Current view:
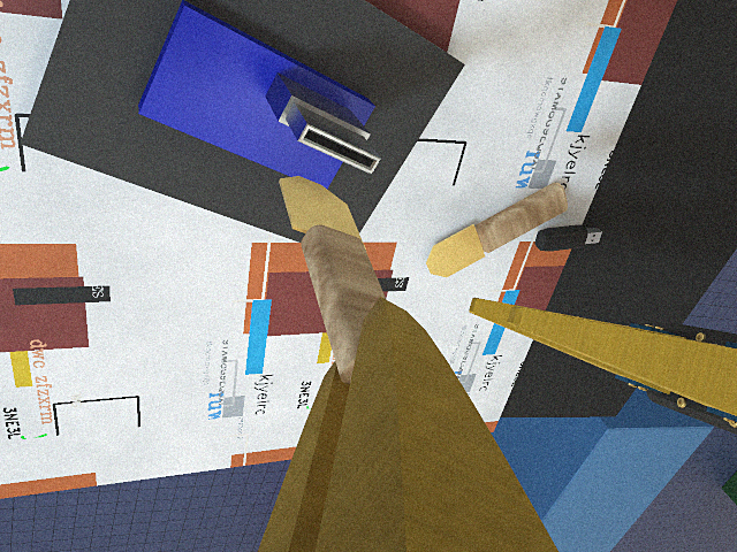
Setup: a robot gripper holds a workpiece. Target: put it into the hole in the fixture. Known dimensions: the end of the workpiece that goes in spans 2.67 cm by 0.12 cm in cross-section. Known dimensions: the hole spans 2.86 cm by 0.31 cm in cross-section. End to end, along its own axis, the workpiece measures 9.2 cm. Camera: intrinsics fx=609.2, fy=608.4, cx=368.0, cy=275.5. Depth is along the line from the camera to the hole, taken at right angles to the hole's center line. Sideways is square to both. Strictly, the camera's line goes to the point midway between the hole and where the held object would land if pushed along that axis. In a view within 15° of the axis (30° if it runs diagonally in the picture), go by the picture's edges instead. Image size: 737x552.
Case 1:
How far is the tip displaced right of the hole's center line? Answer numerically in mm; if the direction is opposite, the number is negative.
-15.3

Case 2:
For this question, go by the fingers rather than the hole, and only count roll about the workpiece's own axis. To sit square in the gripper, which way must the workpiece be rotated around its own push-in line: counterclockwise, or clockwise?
It must be rotated clockwise, by 2.0 degrees.

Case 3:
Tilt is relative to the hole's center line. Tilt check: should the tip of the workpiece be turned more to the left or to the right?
left

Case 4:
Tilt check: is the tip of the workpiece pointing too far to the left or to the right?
right

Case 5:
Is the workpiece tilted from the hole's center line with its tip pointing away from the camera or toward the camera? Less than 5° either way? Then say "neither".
neither

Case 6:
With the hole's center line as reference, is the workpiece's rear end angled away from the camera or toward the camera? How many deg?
away, 3.6°
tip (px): (309, 180)
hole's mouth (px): (341, 150)
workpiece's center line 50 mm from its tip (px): (342, 271)
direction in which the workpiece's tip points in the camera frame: [-0.26, -0.65, 0.72]
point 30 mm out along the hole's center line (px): (366, 187)
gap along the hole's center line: 10.4 mm
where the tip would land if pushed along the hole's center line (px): (302, 168)
